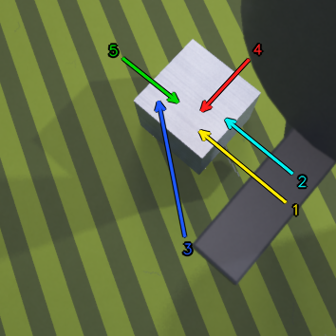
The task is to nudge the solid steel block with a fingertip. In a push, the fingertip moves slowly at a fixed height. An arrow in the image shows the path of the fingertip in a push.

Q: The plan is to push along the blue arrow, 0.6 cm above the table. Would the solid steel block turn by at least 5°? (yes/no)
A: yes
